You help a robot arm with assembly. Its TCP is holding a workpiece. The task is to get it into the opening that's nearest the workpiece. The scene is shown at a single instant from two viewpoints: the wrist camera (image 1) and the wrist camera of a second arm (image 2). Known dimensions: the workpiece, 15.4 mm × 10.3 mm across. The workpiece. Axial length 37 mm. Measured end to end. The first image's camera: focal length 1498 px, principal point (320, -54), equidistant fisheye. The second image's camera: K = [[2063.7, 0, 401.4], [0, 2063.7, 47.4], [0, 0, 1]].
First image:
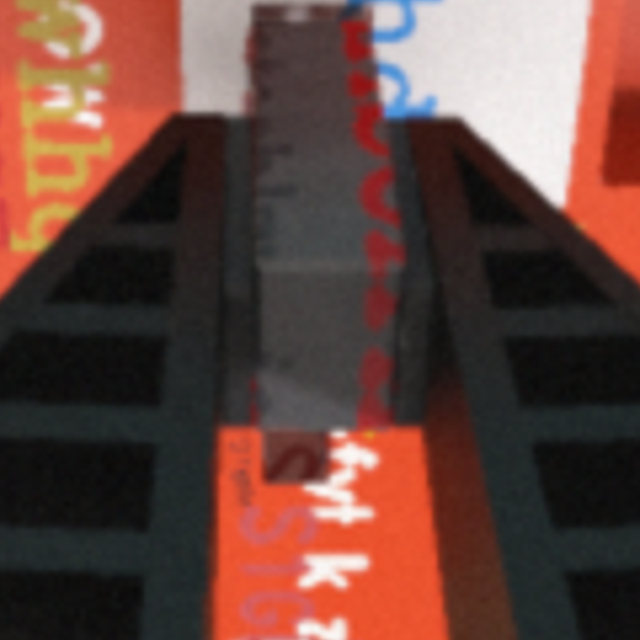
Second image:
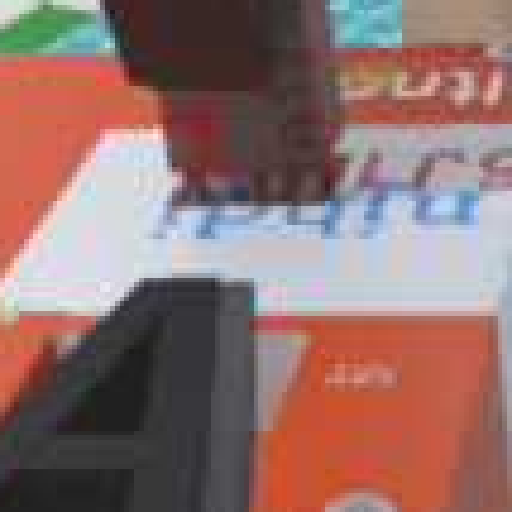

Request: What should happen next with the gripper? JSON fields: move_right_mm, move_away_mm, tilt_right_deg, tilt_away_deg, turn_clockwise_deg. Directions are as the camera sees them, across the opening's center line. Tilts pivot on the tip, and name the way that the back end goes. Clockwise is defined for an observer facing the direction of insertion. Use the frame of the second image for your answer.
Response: {"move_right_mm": -0.3, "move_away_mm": 0.1, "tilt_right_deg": 0, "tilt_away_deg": 0, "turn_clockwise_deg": 0}
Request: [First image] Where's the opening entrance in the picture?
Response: (309, 83)
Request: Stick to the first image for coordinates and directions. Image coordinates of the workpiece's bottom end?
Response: (310, 95)
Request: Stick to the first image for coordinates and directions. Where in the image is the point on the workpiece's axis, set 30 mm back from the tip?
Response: (322, 295)
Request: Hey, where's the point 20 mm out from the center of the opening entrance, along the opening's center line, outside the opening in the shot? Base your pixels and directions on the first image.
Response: (316, 202)
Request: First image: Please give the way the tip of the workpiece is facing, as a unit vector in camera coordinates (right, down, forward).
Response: [-0.03, -0.40, 0.92]
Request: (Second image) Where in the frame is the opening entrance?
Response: (260, 179)
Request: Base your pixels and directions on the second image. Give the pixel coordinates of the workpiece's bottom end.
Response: (259, 153)
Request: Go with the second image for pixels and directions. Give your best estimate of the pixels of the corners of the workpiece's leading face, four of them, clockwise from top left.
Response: (201, 133), (340, 131), (320, 173), (175, 175)
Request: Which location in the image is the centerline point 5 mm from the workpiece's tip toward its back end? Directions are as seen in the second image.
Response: (252, 106)
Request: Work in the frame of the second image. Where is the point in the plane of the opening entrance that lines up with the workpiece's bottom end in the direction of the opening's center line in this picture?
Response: (263, 179)
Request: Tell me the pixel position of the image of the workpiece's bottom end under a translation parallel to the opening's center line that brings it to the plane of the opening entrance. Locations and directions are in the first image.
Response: (309, 80)
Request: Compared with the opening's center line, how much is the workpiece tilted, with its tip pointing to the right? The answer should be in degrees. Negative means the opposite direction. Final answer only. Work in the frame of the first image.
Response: 0
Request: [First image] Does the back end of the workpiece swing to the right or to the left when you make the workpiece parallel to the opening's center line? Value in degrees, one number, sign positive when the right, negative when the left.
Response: 0
